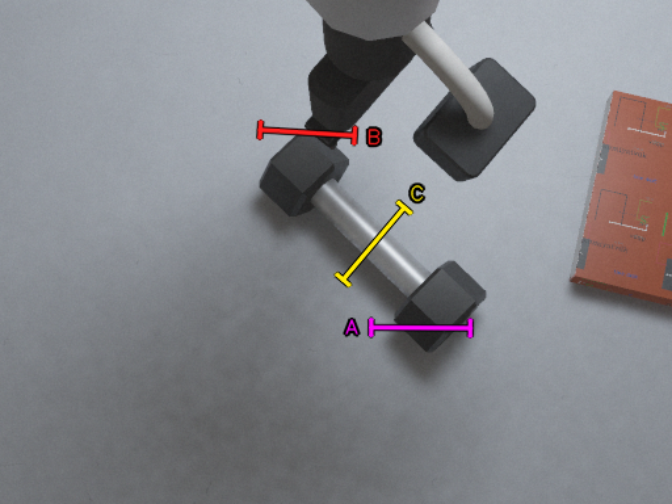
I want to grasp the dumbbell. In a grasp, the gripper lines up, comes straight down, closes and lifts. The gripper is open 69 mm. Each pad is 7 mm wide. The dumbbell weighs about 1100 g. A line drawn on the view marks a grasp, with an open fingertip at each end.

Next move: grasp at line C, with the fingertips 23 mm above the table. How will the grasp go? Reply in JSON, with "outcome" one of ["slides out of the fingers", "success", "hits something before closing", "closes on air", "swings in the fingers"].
{"outcome": "success"}
